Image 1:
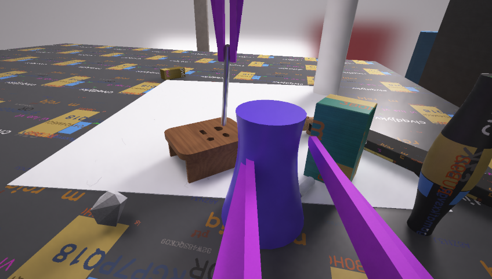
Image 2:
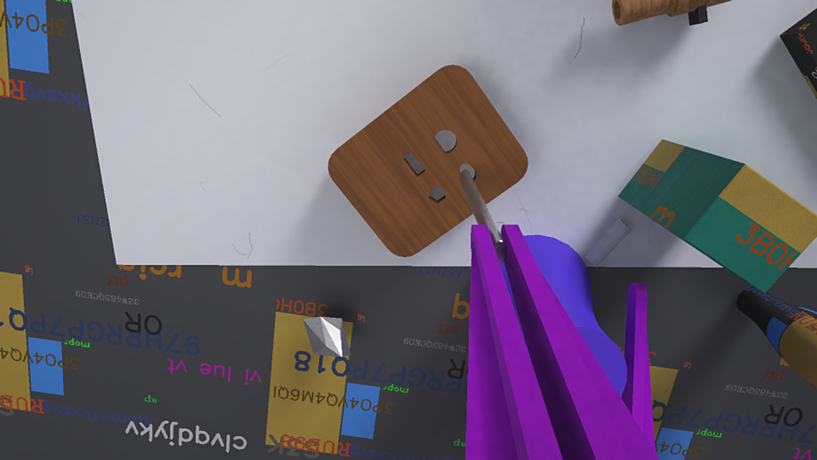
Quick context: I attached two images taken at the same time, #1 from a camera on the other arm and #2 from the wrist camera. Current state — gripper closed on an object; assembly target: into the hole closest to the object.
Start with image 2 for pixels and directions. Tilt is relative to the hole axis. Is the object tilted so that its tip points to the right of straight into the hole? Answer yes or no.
no

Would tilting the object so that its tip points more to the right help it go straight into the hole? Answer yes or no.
yes

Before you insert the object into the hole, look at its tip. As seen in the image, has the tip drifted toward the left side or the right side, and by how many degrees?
The left side, 5 degrees

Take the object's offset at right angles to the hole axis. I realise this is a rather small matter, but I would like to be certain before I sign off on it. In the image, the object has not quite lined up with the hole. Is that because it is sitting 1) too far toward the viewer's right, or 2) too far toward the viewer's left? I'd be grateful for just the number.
2

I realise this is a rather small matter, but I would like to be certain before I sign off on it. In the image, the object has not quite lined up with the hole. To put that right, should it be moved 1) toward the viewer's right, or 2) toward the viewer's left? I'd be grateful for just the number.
1

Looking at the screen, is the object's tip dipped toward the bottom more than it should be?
No

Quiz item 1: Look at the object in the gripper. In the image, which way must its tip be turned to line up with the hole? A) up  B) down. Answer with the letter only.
B

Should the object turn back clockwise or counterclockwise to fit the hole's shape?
counterclockwise

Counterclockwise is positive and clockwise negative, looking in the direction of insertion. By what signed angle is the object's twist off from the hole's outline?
-35°
